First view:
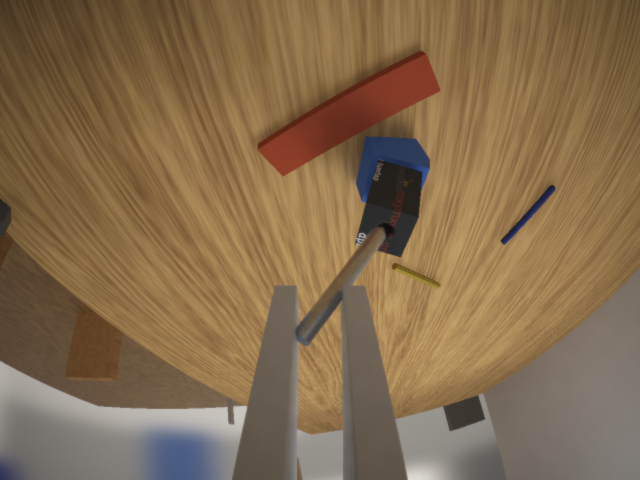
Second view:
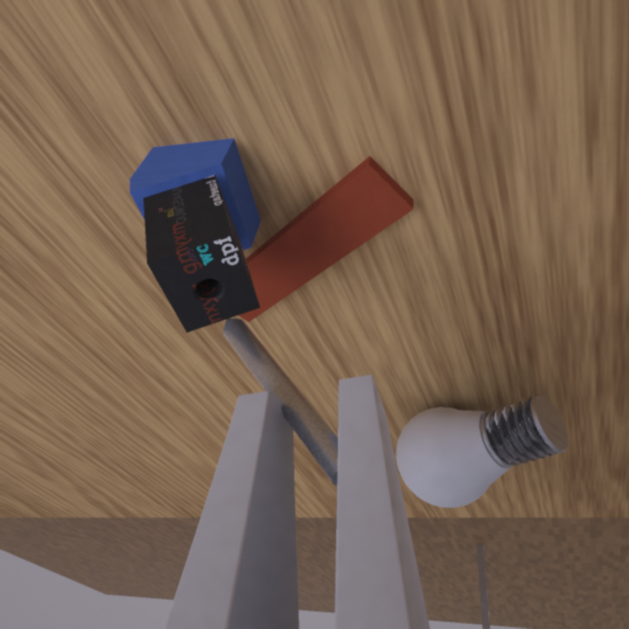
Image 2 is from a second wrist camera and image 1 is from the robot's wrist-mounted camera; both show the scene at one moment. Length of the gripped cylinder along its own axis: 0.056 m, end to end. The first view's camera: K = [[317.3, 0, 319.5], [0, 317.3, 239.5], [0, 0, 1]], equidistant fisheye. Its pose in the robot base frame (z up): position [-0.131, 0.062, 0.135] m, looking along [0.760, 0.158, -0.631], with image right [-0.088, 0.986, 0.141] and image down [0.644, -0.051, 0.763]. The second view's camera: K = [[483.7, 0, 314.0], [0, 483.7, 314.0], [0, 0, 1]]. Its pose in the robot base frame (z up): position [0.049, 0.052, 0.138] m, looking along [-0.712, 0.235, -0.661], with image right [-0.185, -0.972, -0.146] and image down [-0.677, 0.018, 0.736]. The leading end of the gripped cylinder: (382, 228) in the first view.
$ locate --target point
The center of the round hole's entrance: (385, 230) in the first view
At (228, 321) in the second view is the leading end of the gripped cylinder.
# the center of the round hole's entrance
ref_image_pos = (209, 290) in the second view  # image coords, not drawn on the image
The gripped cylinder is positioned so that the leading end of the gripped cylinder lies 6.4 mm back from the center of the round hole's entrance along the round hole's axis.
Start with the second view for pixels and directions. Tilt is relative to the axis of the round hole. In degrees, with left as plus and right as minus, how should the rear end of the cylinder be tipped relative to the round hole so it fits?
+16.1°

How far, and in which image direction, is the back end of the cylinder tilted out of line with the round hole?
16.1° to the right

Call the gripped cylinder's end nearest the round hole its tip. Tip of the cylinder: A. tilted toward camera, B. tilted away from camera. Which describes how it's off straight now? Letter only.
B

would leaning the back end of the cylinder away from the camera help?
yes

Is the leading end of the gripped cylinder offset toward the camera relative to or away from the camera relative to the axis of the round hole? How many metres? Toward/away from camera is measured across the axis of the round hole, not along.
0.0065 m away

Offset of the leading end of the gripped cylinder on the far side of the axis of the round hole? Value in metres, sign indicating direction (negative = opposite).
0.0065

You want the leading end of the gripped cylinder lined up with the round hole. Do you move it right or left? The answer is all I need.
left
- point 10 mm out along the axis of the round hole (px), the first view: (381, 247)
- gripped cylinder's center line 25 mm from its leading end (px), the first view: (351, 271)
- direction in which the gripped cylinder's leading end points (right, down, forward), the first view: [0.55, -0.62, 0.56]
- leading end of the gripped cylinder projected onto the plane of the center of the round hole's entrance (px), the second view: (224, 305)
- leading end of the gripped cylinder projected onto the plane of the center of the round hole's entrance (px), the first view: (384, 217)

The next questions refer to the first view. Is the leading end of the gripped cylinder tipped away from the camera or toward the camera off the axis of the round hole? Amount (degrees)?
0.2 degrees toward
